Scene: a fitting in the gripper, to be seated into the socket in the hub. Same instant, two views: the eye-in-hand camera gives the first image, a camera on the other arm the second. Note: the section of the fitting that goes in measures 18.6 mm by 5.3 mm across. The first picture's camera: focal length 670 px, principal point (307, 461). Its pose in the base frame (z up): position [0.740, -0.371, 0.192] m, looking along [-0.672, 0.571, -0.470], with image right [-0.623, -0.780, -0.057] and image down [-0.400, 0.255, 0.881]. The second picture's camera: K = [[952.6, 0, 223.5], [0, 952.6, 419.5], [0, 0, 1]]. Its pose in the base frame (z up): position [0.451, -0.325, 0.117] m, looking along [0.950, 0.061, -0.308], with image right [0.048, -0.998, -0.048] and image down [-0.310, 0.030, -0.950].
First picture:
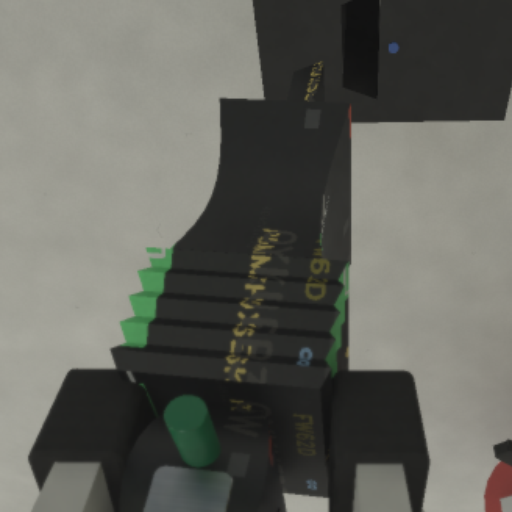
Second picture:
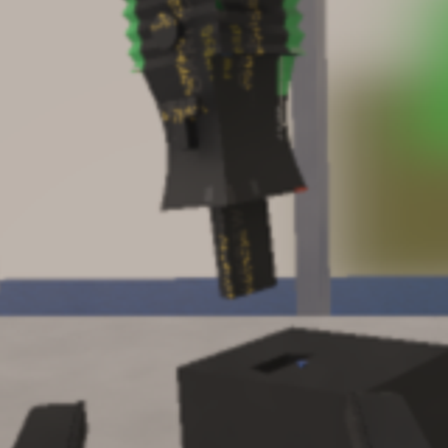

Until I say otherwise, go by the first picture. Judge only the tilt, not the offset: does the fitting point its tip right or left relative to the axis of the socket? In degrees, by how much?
Right, 5°
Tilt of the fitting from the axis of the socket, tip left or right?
Right
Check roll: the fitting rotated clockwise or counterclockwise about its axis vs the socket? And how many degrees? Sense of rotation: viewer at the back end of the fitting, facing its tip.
0°
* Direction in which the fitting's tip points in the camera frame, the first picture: [0.15, -0.88, 0.46]
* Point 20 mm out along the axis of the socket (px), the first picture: (358, 113)
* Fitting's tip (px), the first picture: (311, 107)
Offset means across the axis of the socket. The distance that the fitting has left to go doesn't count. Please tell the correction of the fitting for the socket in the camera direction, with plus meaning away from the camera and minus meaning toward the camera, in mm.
-1.7 mm
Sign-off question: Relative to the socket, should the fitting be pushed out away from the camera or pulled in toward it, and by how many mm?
In toward the camera, 1.7 mm
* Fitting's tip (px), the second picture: (246, 293)
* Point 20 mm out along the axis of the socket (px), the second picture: (278, 281)
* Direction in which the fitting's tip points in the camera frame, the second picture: [0.12, 0.96, 0.26]
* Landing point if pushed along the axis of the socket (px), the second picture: (249, 358)
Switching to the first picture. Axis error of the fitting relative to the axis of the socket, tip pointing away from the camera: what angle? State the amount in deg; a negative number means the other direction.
-1
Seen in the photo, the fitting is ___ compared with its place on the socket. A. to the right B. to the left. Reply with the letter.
B
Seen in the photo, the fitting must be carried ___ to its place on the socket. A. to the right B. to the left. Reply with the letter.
A
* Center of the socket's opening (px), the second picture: (280, 362)
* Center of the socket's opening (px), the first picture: (360, 47)
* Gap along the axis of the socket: 16.6 mm
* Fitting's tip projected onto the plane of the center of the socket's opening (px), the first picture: (316, 54)
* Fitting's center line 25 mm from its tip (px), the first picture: (290, 201)
